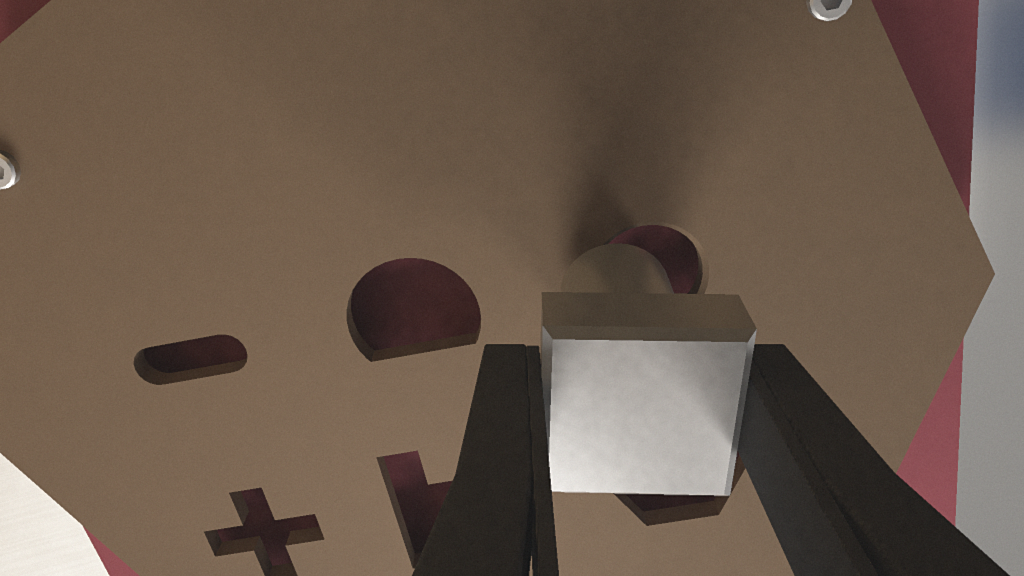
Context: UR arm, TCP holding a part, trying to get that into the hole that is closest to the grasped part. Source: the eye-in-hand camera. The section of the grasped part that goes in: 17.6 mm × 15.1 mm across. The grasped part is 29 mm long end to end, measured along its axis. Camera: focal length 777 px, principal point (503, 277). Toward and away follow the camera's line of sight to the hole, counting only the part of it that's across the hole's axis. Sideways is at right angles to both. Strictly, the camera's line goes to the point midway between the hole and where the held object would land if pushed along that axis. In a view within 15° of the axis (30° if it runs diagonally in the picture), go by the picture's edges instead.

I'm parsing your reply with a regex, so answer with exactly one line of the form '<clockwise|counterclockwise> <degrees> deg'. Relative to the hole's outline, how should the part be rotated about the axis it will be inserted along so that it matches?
counterclockwise 11 deg
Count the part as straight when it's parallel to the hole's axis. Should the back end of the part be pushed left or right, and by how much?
Right, 2°
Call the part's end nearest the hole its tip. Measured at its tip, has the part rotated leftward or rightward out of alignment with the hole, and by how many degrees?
Rightward, 2°
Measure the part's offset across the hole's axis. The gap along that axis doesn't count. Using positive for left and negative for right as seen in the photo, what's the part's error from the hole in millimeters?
+5.3 mm
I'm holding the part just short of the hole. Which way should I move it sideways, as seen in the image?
Right.
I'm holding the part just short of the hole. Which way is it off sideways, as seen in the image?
Left.
